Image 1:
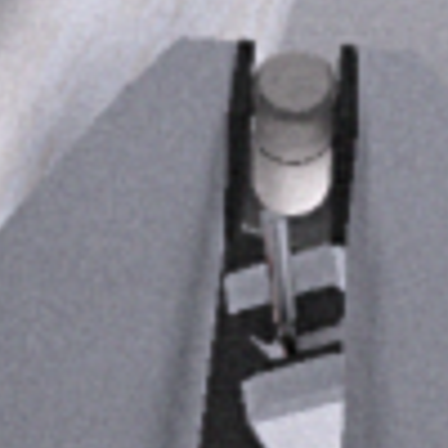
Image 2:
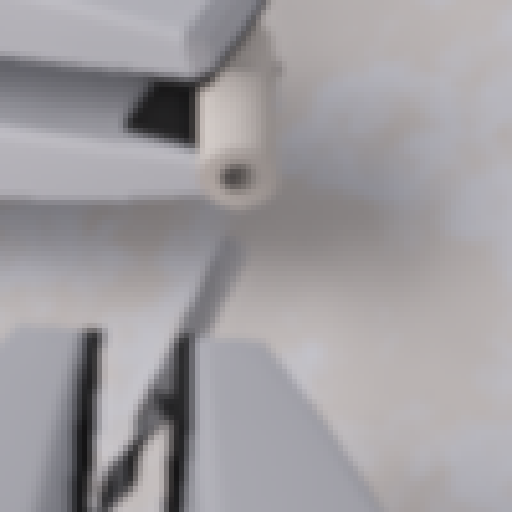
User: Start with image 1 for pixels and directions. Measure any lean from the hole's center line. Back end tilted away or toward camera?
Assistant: toward
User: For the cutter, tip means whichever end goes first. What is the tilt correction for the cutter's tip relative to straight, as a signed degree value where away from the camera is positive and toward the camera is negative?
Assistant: -18°
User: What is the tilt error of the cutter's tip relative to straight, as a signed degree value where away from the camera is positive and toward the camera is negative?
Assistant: +18°
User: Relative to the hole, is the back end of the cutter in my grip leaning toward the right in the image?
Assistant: Yes
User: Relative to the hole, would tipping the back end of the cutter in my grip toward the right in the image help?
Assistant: No
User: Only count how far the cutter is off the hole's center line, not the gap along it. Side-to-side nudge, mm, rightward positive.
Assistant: 2.0 mm
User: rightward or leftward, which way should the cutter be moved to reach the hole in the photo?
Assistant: rightward
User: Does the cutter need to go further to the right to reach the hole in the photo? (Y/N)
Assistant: Y
